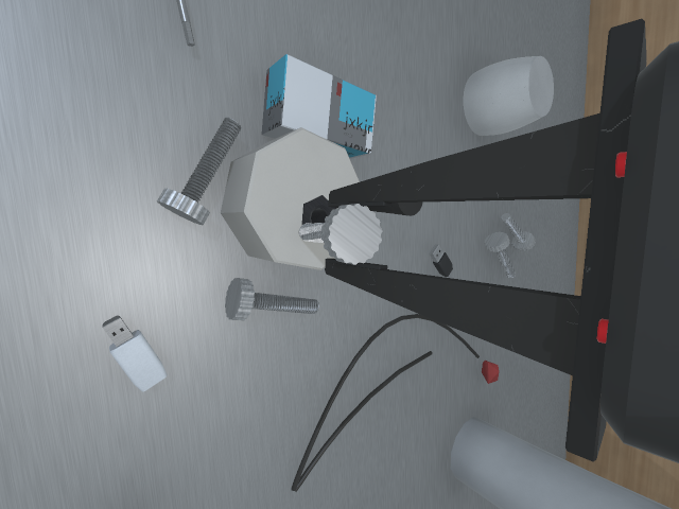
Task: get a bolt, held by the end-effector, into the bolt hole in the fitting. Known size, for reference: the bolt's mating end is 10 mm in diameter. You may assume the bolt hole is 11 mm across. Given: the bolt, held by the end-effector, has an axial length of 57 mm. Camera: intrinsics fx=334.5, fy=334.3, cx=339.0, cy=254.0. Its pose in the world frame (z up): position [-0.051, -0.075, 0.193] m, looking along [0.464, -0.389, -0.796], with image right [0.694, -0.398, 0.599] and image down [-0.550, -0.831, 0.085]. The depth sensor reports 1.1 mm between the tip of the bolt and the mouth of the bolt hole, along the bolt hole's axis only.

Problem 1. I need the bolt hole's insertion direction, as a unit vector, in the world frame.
[0.00, 0.00, -1.00]
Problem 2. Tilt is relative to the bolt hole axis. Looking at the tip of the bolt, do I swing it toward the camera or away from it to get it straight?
Toward
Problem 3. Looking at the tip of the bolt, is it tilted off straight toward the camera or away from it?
Away
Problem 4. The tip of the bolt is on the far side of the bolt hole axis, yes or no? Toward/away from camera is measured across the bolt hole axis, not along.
No
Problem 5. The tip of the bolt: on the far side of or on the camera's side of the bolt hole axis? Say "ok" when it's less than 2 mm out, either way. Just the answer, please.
Camera's side
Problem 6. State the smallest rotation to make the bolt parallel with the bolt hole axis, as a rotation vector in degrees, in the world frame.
[7, 9, 0]
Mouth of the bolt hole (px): (321, 218)
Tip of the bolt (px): (307, 232)
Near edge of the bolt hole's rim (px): (312, 217)
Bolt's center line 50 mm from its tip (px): (348, 234)
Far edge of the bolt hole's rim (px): (329, 218)
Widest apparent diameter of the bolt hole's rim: 20 px
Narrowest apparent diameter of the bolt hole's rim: 16 px
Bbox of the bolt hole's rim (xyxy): [312, 208, 329, 228]
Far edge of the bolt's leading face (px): (315, 232)
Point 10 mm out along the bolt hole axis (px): (331, 218)
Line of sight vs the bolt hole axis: 34°
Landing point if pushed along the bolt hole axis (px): (306, 232)
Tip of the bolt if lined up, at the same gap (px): (322, 218)
